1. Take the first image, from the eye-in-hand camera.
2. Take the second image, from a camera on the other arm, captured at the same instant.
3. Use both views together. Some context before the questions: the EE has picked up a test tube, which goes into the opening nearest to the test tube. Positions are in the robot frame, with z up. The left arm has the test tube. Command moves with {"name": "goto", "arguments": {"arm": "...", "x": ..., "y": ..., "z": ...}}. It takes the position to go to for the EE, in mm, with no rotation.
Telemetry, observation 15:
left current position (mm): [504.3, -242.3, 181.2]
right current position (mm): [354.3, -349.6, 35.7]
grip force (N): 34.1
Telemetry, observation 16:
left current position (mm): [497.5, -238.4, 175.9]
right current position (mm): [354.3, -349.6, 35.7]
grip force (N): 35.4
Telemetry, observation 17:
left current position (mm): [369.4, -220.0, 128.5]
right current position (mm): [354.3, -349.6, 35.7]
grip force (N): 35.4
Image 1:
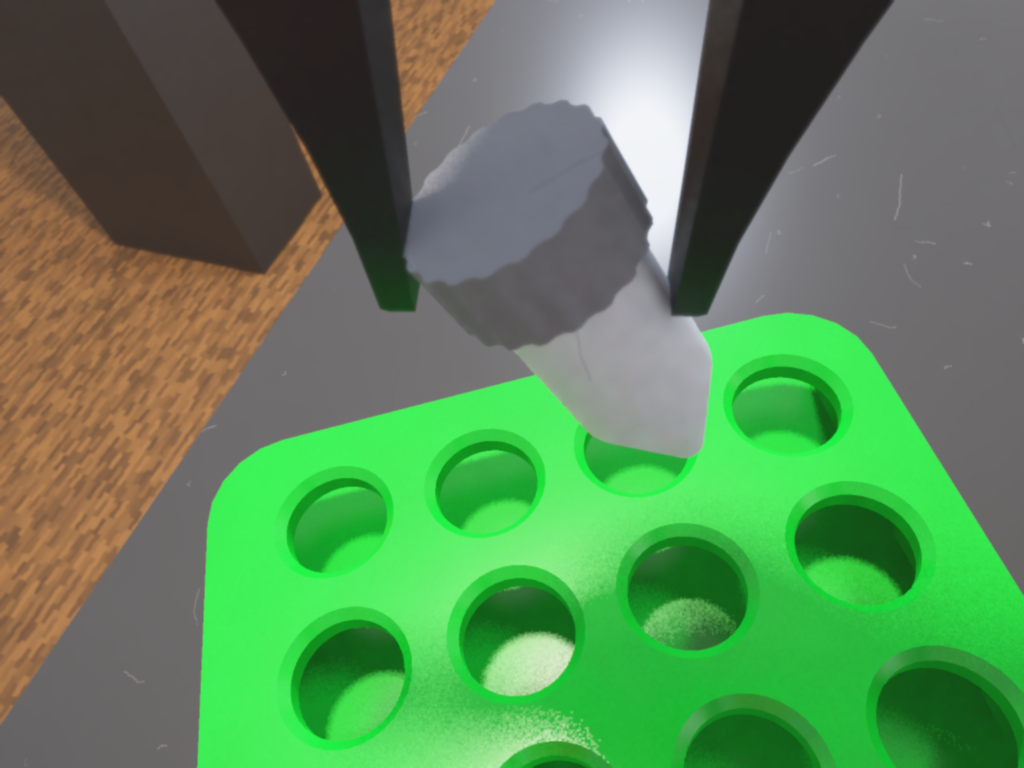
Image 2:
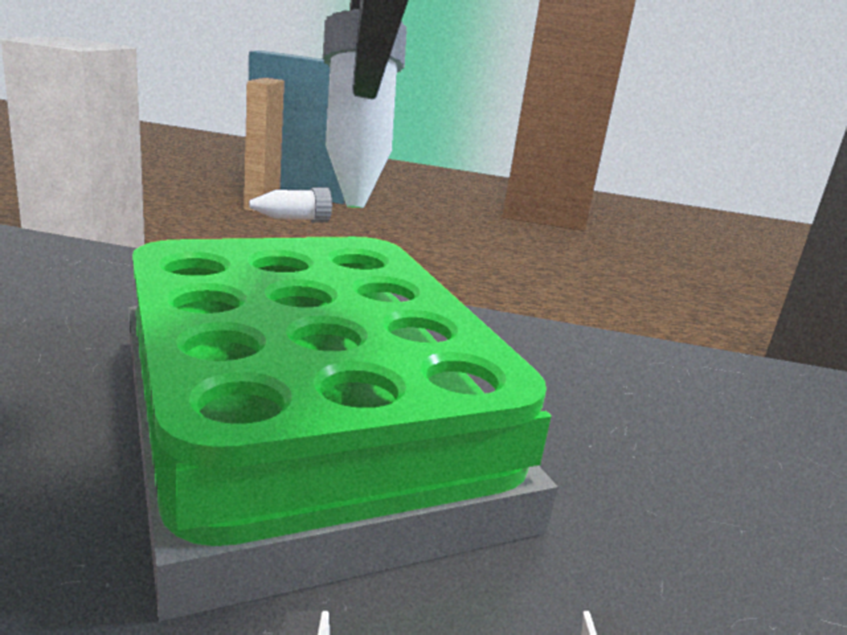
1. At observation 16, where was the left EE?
[497.5, -238.4, 175.9]
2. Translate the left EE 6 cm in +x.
{"name": "goto", "arguments": {"arm": "left", "x": 429.4, "y": -220.0, "z": 128.5}}
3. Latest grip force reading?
35.4 N
